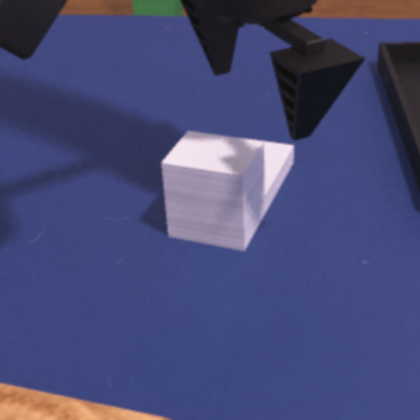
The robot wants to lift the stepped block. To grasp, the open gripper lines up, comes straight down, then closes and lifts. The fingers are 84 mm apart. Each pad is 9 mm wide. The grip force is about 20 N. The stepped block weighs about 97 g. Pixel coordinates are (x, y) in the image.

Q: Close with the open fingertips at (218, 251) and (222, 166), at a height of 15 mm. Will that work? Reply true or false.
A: true
